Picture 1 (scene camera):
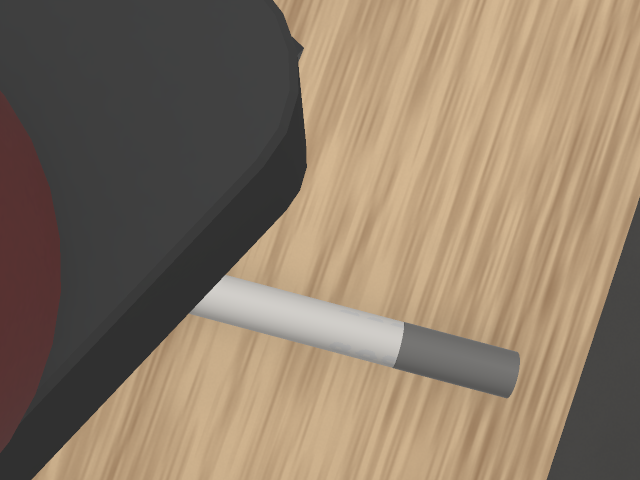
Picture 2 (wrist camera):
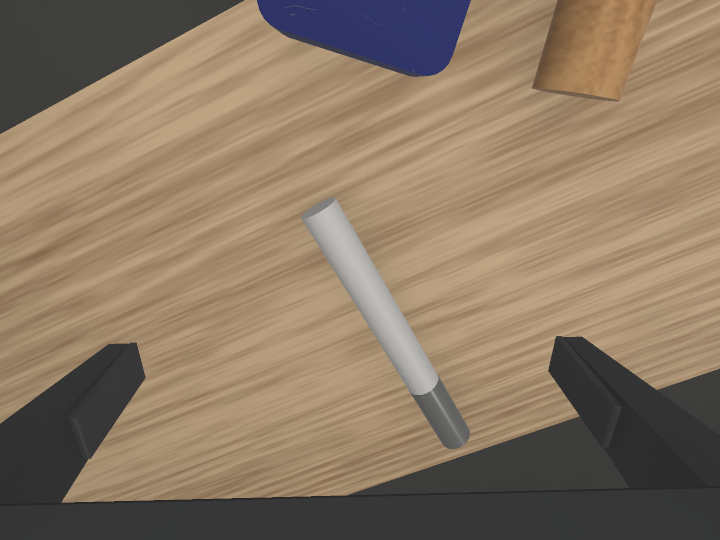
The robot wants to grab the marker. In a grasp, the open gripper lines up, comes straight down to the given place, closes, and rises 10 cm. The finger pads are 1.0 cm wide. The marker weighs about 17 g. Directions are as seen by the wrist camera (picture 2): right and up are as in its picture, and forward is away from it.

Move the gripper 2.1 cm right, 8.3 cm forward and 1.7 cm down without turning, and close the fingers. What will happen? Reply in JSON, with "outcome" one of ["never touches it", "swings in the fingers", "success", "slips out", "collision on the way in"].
{"outcome": "never touches it"}

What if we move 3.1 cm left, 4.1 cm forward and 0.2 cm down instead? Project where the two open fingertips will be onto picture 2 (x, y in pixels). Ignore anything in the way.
[112, 338] and [405, 334]

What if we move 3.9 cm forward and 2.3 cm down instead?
[203, 404] and [498, 398]

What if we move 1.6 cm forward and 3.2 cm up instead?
[172, 228] and [524, 226]

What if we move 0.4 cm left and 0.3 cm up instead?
[125, 349] and [535, 342]

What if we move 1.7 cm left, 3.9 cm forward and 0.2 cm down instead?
[152, 340] and [446, 335]

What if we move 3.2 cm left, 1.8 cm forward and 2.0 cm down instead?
[58, 416] and [408, 409]
